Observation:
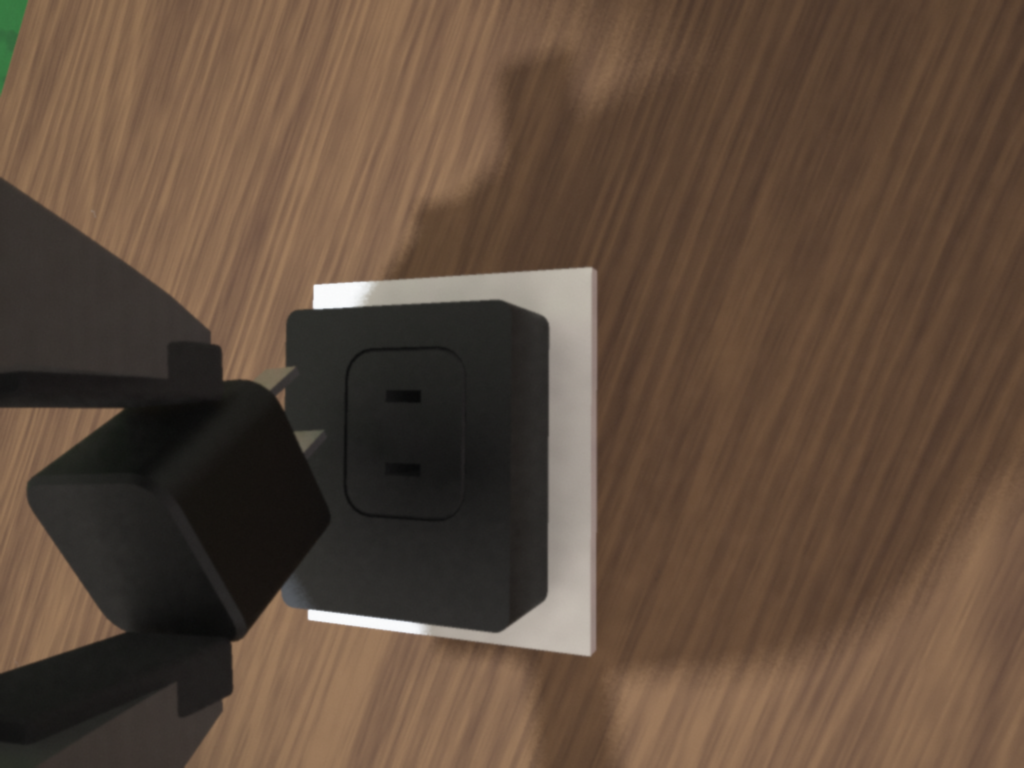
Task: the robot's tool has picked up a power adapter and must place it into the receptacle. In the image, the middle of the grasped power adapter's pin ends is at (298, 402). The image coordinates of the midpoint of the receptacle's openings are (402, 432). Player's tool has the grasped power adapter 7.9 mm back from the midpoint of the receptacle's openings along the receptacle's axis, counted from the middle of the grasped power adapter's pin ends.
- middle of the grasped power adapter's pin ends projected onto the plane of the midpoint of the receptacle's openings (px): (325, 403)
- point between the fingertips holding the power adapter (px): (173, 518)

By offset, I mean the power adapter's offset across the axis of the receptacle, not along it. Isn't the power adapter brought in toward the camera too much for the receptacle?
No

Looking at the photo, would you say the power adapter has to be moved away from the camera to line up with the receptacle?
No

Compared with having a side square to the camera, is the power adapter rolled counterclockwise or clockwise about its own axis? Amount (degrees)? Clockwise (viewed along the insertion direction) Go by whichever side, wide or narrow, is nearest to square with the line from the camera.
31° clockwise

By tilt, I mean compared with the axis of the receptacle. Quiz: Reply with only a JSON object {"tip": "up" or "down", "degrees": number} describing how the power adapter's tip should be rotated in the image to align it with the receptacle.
{"tip": "down", "degrees": 33}

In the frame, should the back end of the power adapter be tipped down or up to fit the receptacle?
up
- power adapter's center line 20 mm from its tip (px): (227, 472)

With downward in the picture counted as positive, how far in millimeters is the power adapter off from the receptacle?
-5.4 mm

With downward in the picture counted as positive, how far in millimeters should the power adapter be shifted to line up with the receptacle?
+5.4 mm

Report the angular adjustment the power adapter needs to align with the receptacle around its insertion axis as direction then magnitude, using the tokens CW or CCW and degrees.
CW 4
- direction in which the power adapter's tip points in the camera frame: [0.31, -0.51, 0.81]
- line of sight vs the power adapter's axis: 47°
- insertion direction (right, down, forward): [0.37, 0.04, 0.93]
